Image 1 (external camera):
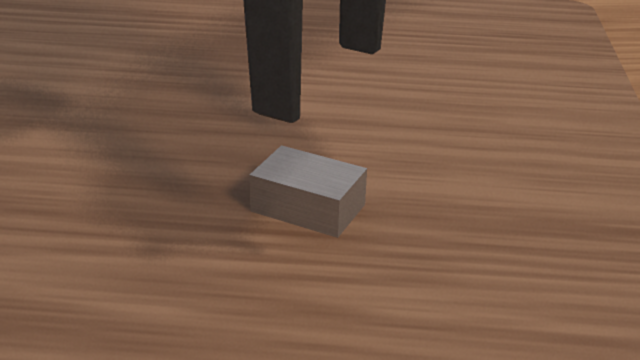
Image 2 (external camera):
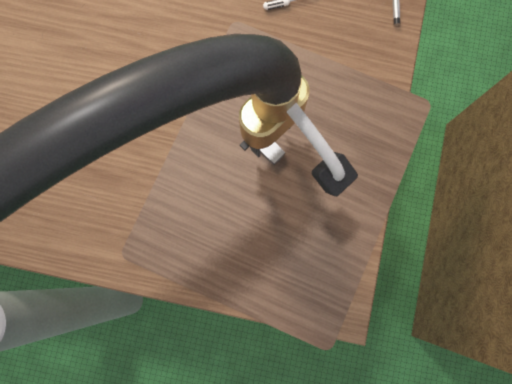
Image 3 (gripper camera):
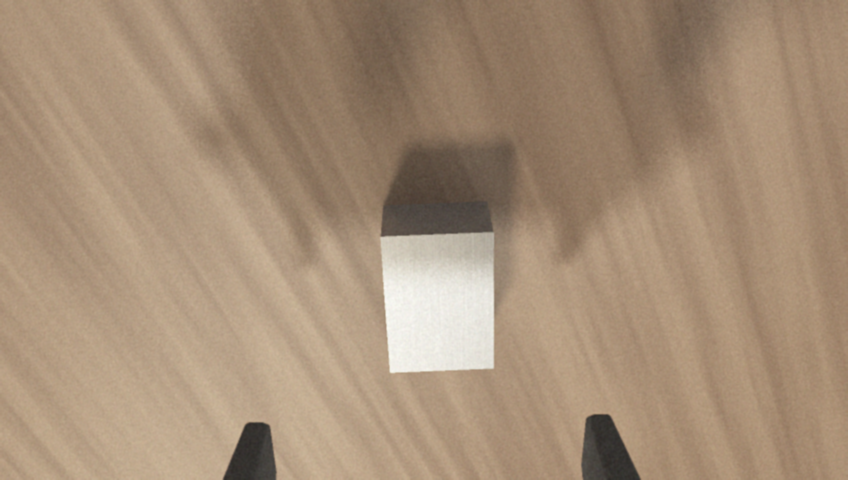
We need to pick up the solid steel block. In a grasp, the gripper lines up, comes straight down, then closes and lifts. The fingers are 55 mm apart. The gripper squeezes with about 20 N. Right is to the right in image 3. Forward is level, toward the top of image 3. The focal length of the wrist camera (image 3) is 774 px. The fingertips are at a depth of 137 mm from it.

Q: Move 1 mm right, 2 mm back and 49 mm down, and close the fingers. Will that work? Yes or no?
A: Yes

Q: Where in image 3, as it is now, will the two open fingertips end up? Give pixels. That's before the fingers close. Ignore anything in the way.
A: (312, 312) and (546, 307)

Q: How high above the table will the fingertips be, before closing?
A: 5 mm

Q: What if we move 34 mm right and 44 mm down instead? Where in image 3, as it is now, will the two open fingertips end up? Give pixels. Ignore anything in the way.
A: (452, 314) and (692, 308)

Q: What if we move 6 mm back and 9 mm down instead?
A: (283, 441) and (571, 434)

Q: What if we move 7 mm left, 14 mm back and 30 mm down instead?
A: (270, 403) and (520, 397)

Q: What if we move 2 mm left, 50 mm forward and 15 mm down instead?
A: (248, 156) and (580, 148)
